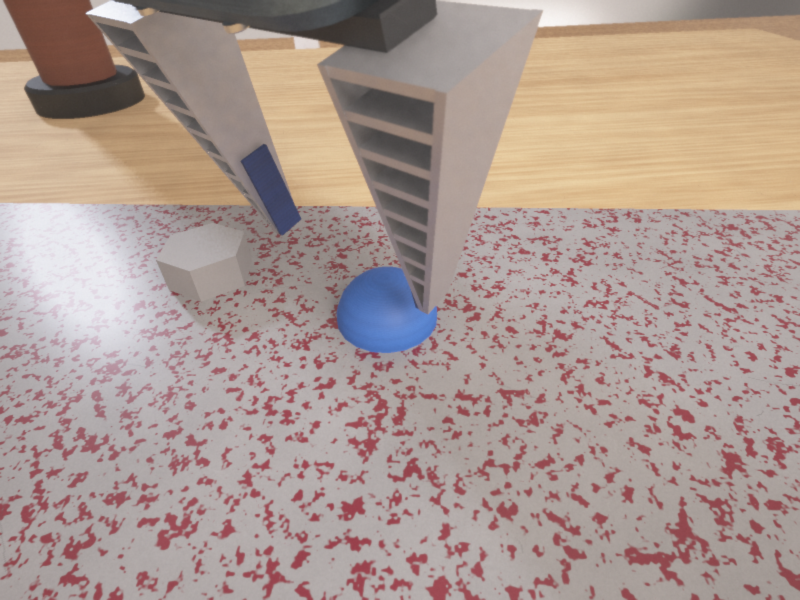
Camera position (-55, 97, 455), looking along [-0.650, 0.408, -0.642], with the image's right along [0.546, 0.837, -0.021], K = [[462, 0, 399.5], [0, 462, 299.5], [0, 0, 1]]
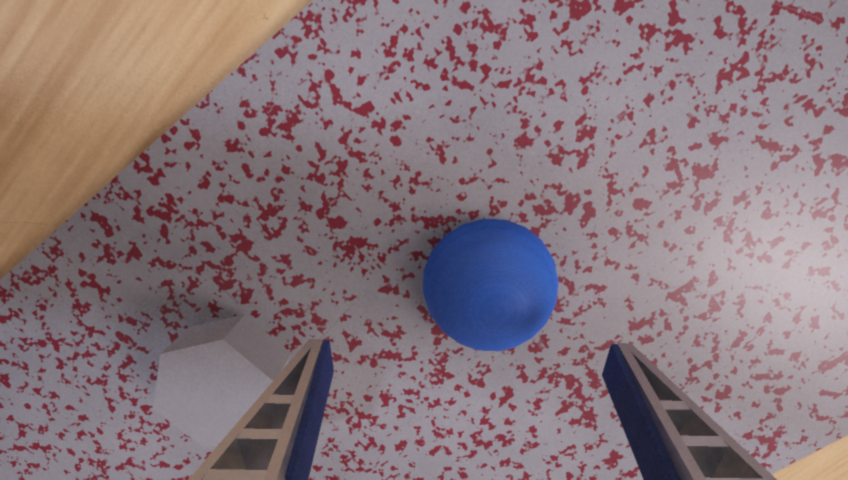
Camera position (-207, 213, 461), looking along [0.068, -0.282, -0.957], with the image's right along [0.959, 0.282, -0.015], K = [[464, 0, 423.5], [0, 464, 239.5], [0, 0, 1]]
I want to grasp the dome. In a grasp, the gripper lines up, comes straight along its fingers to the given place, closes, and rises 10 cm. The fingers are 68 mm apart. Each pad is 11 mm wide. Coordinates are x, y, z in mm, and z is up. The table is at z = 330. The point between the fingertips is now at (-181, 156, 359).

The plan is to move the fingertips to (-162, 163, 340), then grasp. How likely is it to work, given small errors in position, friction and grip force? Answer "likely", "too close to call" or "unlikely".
too close to call

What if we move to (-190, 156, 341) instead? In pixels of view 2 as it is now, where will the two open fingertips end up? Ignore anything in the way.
(315, 314) and (554, 317)

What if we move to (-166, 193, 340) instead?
(432, 217) and (687, 219)

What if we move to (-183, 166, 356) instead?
(334, 314) and (607, 318)

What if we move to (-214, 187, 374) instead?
(186, 217) and (535, 221)
